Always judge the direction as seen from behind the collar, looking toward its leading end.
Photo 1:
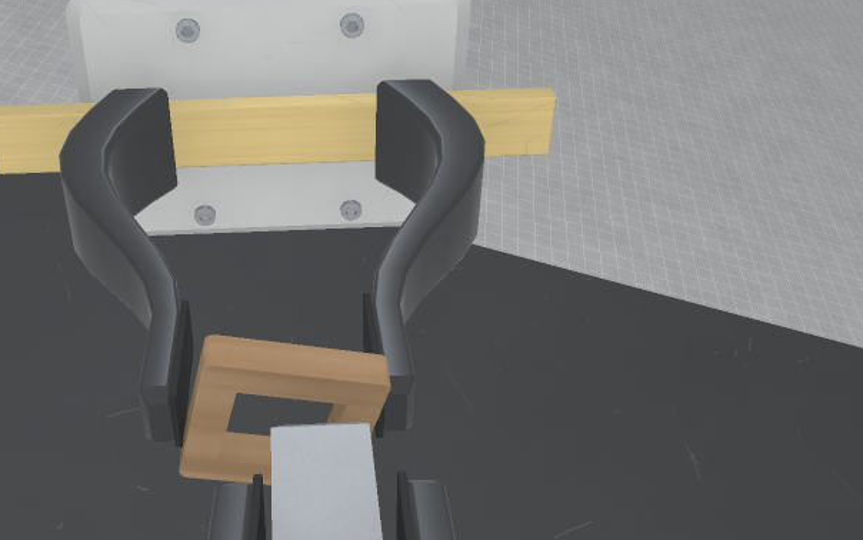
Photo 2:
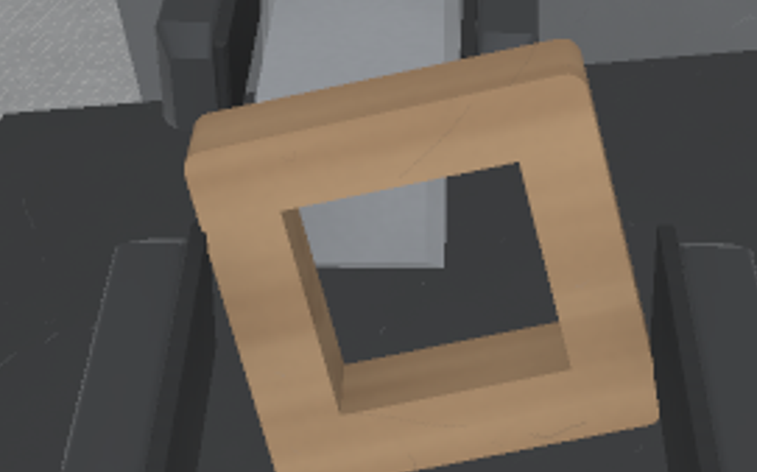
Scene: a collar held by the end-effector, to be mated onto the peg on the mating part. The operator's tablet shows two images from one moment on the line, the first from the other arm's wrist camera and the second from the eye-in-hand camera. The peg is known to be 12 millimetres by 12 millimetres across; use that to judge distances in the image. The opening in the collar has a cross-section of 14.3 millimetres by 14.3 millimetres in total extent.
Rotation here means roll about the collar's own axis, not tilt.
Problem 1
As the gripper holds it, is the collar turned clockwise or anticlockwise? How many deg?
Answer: 13 deg anticlockwise
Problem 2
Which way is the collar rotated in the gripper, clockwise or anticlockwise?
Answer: Anticlockwise
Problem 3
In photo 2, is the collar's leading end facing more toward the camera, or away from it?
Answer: Away
